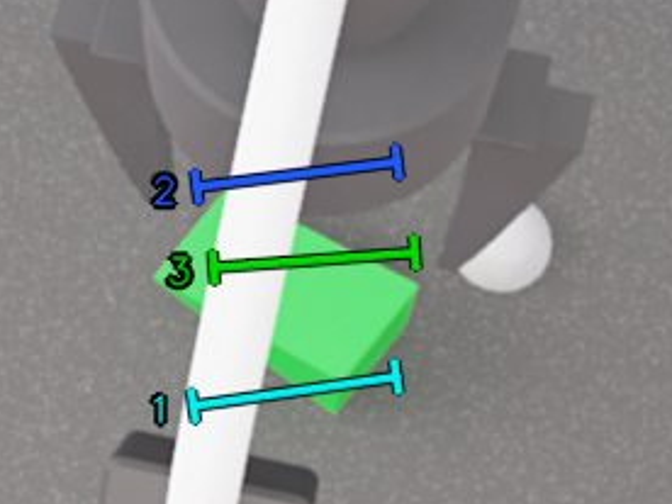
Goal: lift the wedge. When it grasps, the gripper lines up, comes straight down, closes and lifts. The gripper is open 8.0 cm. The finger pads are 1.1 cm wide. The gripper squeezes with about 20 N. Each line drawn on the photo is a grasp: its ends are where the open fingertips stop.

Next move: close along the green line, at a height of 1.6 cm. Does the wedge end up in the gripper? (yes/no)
no
